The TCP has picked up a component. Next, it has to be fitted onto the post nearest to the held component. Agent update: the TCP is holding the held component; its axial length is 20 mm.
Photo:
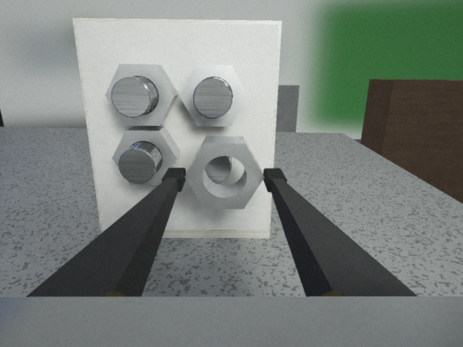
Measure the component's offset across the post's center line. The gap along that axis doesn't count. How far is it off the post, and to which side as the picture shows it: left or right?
7.2 mm to the right

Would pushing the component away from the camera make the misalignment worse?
No
